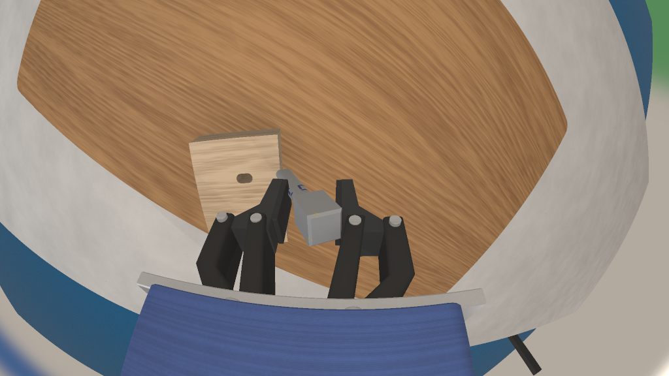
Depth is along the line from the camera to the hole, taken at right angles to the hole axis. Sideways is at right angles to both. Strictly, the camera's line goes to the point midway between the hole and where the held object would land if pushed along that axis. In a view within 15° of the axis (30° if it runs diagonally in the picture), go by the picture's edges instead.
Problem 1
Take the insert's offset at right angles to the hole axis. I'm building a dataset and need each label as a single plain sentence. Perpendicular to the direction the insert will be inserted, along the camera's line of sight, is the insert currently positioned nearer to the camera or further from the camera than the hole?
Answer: It is positioned nearer to the camera.

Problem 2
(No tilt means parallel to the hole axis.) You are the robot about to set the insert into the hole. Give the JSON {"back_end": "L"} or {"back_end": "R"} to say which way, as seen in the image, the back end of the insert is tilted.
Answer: {"back_end": "R"}

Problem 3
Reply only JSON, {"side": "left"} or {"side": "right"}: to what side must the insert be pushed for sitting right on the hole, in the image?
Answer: {"side": "left"}

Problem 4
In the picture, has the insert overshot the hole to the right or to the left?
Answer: It has overshot to the right.

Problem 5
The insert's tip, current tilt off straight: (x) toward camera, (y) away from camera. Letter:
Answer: y
